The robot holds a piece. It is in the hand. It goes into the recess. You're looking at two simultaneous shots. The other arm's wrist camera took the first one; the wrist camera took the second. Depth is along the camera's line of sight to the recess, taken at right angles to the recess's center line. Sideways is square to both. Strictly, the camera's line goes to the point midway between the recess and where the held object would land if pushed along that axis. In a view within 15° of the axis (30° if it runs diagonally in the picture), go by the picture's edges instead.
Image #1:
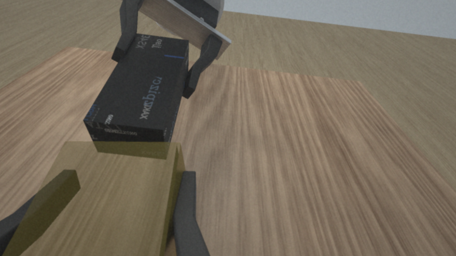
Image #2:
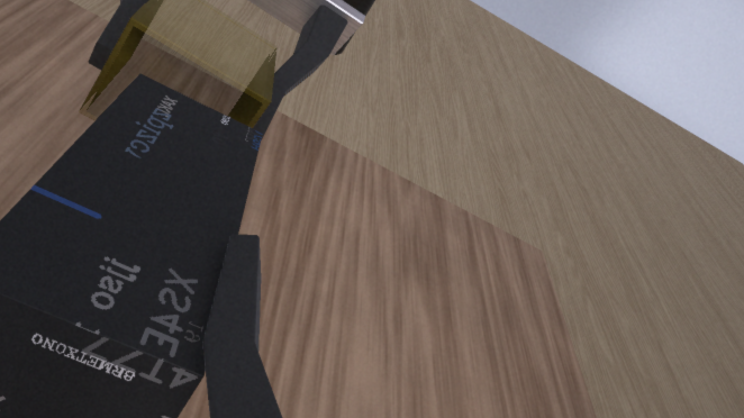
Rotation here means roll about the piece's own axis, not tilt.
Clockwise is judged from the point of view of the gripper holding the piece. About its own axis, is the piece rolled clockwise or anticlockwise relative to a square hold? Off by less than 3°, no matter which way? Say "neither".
Clockwise
